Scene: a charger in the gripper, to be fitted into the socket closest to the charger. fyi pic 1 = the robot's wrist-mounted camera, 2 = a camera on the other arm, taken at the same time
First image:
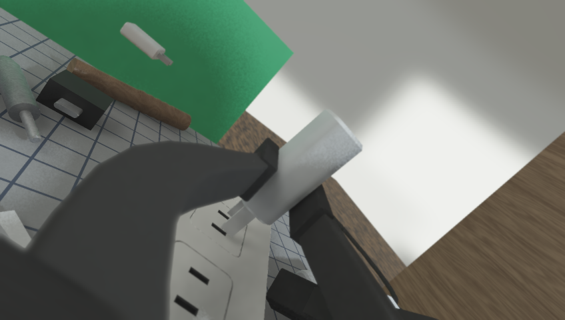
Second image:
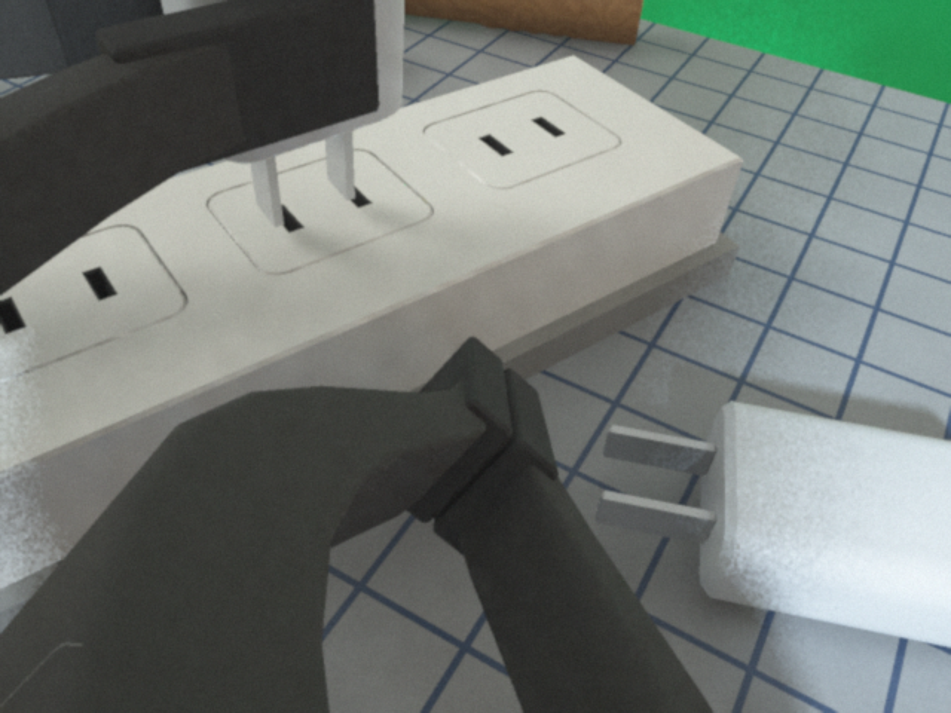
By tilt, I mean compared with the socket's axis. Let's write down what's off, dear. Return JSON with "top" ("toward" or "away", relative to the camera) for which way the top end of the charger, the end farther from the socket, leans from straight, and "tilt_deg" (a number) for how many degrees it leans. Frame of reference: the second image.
{"top": "toward", "tilt_deg": 6.1}
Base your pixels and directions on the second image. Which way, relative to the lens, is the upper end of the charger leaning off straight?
Toward the lens
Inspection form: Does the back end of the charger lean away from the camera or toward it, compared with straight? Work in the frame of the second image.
The back end leans 6.1° toward the camera.
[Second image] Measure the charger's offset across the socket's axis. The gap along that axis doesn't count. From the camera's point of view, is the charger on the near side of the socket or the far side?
The near side.
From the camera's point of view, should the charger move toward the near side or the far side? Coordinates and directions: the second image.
Toward the far side.
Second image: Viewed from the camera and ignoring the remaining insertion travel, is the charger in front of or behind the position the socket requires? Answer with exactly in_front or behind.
in_front
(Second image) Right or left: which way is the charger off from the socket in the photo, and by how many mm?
Left, 2.2 mm
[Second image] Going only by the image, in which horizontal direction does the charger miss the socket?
Leftward
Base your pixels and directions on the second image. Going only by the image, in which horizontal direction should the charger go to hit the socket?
Rightward
